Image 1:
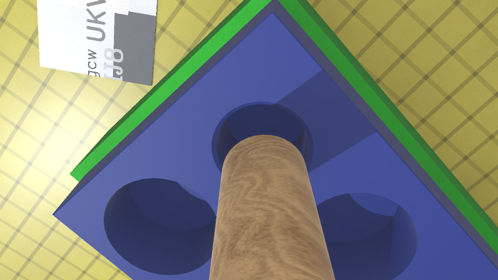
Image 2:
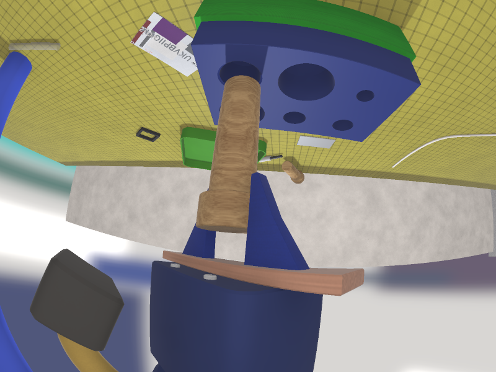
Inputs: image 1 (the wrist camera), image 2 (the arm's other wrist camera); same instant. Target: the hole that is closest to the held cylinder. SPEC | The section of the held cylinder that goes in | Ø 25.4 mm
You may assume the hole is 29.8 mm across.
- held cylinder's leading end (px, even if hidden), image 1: (263, 170)
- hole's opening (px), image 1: (262, 149)
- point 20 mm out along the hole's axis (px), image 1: (258, 181)
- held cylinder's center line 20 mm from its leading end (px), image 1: (266, 205)
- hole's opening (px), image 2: (239, 77)
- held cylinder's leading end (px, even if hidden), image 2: (242, 86)
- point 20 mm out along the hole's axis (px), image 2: (236, 98)
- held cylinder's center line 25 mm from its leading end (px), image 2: (239, 114)
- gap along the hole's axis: 8.2 mm
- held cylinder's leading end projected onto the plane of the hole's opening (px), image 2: (243, 78)
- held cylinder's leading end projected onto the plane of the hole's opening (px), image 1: (265, 158)
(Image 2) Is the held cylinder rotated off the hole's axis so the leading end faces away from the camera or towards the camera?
away
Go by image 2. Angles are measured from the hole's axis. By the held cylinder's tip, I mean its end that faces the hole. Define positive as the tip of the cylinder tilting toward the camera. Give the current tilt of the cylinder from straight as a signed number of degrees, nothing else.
-4
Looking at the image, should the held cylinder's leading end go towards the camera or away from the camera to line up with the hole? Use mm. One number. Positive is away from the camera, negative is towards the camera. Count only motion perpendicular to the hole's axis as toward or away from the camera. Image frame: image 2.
-1.0
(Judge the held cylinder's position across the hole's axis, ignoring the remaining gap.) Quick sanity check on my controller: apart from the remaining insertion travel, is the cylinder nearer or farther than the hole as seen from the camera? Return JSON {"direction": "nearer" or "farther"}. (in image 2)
{"direction": "farther"}
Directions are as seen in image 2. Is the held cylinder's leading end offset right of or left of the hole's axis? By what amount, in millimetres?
right, 3.1 mm
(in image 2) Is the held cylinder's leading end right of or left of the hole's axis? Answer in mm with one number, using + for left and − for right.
-3.1
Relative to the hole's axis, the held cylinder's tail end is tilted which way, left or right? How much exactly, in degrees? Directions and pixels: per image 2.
right, 1°
